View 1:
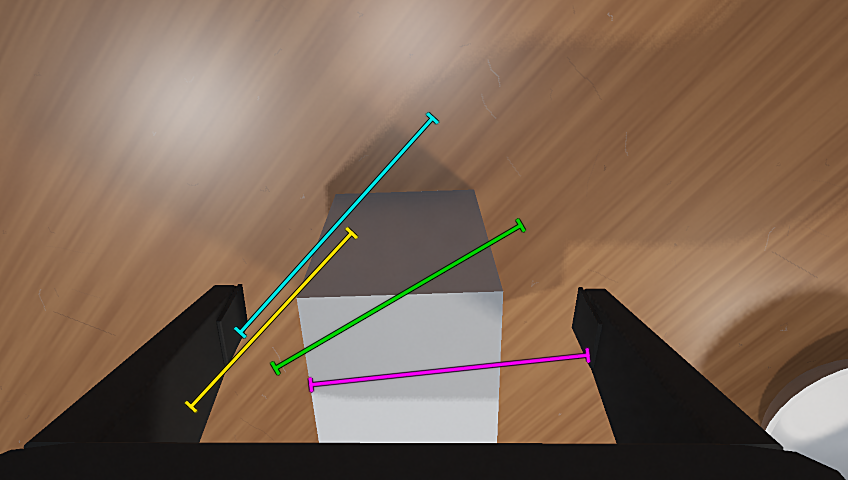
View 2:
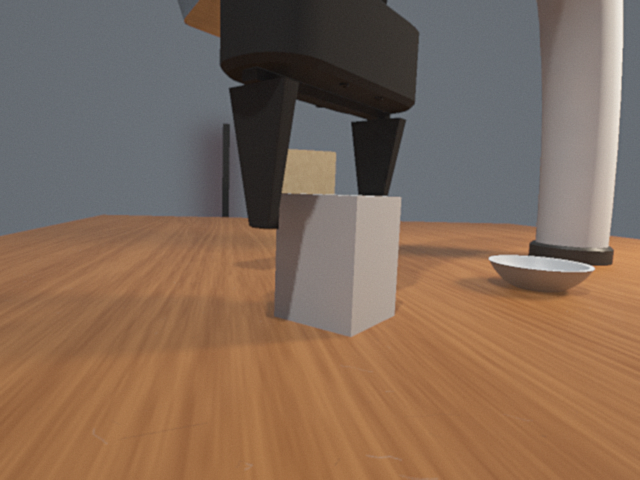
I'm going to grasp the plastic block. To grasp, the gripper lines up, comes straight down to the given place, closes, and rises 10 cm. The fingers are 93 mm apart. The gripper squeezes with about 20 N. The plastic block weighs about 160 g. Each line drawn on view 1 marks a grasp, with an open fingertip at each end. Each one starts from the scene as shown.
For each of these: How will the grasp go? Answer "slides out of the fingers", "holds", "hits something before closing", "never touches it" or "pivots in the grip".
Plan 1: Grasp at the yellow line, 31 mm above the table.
hits something before closing
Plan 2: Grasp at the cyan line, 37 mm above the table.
slides out of the fingers
